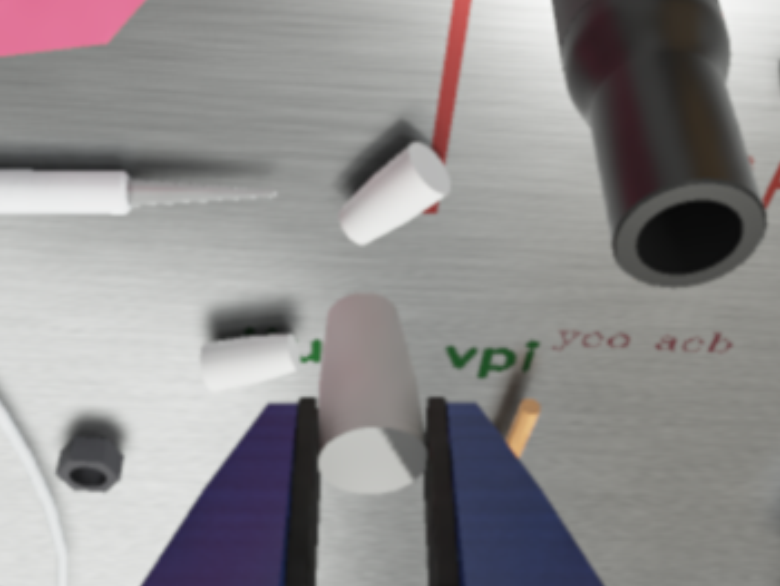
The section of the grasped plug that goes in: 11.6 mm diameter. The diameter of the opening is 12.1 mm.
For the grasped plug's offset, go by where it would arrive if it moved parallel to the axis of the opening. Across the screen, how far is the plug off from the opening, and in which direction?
39.4 mm to the left
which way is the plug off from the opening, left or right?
left
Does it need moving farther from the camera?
No.
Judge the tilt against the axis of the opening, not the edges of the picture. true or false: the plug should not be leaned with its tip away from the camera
true
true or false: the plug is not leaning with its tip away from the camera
false
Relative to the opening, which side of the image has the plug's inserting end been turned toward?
Left
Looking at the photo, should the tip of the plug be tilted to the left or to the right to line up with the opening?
To the right.
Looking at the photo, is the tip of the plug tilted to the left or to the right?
To the left.
